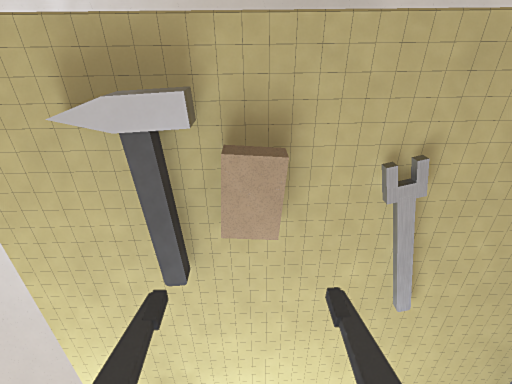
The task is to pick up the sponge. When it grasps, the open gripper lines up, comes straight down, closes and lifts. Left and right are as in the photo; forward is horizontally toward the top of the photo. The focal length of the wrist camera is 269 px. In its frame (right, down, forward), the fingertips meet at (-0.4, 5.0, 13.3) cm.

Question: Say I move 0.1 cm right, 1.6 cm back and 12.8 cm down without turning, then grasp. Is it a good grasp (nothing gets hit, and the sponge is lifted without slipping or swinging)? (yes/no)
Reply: no

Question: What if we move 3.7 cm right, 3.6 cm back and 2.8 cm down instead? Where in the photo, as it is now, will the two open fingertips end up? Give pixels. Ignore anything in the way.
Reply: (244, 297) and (363, 295)

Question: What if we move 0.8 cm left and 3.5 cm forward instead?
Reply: (136, 237) and (317, 236)
